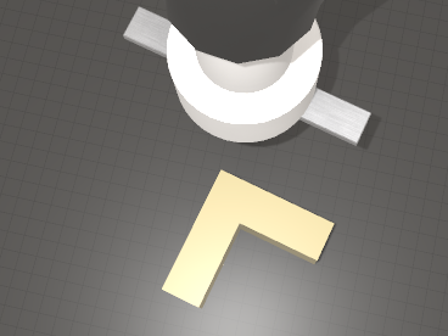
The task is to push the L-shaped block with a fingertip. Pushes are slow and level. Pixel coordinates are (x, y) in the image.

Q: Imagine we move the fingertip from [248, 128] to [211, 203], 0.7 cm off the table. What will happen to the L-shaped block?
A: It slides, and turns counterclockwise by about 25° (seen from above).
